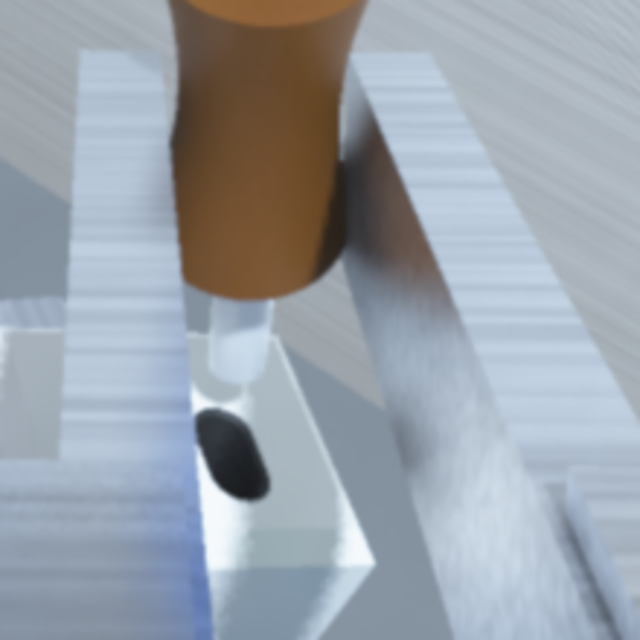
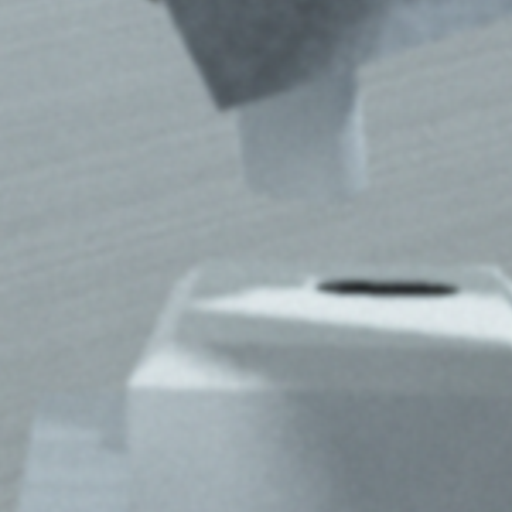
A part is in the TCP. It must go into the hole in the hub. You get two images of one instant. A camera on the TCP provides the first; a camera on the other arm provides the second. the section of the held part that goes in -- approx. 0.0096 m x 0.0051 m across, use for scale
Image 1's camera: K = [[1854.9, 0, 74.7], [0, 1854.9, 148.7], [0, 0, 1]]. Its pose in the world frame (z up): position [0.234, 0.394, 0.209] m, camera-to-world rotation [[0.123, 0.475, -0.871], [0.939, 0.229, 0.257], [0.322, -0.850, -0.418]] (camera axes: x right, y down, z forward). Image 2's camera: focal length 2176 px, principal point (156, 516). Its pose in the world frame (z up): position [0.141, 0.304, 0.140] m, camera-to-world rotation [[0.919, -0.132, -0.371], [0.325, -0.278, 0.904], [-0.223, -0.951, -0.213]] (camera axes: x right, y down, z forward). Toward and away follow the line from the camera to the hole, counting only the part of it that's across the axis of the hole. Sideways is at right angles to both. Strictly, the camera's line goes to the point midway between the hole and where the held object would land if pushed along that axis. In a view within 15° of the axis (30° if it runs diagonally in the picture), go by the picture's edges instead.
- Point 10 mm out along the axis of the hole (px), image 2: (391, 152)
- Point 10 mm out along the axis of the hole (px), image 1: (275, 385)
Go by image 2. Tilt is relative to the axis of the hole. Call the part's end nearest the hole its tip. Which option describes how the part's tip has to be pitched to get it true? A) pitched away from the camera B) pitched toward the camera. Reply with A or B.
B
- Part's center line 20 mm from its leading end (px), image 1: (252, 184)
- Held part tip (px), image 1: (239, 348)
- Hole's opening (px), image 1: (231, 453)
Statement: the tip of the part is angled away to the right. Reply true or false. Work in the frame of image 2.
true
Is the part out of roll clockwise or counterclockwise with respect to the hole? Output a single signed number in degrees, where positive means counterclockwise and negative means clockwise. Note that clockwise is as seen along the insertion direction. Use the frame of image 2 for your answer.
-27
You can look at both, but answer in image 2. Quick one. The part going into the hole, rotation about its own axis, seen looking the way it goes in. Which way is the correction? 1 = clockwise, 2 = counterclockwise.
2
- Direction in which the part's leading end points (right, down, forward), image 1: [0.00, 0.76, 0.65]
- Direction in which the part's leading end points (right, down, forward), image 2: [0.13, 0.80, 0.58]
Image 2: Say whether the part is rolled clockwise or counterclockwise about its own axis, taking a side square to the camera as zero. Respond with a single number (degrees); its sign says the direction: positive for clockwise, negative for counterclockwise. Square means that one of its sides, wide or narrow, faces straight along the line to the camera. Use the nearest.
31
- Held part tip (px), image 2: (303, 184)
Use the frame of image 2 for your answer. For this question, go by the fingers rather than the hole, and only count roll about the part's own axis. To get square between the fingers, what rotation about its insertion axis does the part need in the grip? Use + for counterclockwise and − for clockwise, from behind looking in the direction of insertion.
10°
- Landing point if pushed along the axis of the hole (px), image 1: (207, 400)
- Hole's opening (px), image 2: (386, 289)
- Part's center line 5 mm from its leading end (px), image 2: (297, 121)
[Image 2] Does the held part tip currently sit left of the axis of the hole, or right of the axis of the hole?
Left
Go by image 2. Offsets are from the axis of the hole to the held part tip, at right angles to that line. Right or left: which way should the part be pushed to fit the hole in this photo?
It should be pushed to the right.
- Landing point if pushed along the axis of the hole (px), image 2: (300, 288)
